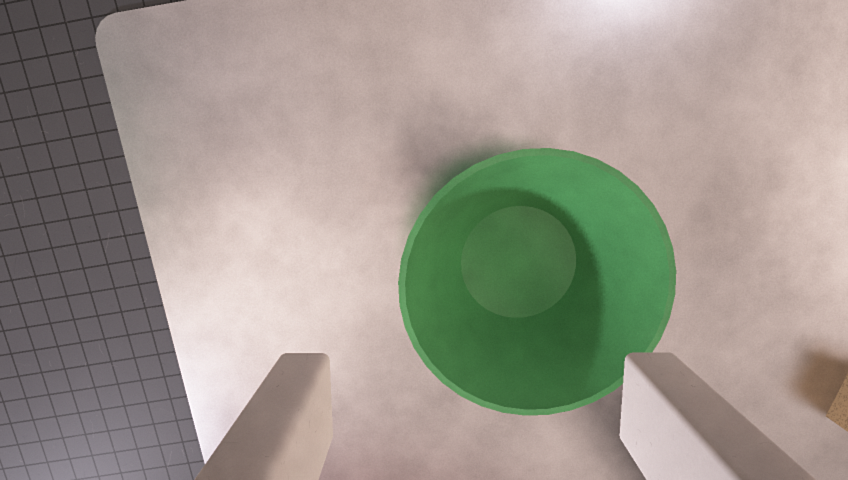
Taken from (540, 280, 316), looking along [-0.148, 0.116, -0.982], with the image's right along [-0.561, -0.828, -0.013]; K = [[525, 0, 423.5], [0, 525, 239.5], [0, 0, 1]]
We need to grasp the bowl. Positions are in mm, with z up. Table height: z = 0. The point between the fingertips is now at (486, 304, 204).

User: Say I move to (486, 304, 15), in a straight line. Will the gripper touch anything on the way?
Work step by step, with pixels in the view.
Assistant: Path of the gripper's tip: (475, 395) to (448, 240)
Height above the table: 204 mm to 15 mm
Nothing is in the way.
Answer: No.

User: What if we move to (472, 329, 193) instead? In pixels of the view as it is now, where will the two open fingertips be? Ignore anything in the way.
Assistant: (294, 465) and (548, 466)

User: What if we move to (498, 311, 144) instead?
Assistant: (329, 294) and (523, 293)
